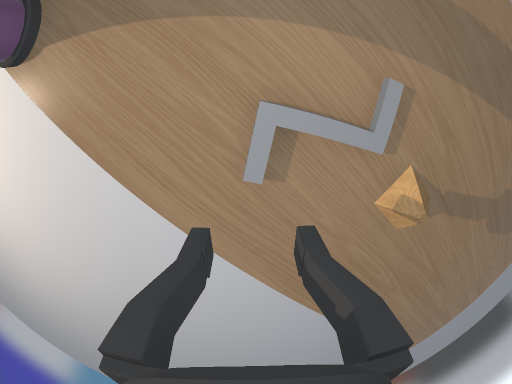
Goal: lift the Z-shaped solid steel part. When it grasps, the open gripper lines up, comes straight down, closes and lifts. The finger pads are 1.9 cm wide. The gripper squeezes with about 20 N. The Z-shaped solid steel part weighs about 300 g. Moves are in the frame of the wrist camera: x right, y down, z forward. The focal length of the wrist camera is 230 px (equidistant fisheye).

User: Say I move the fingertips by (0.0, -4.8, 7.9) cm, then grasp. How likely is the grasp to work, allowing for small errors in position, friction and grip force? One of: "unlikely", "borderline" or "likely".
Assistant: likely

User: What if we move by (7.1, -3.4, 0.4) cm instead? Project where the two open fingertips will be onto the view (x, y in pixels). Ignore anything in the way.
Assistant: (341, 177) and (403, 178)

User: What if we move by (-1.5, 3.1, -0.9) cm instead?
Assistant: (183, 299) and (266, 301)
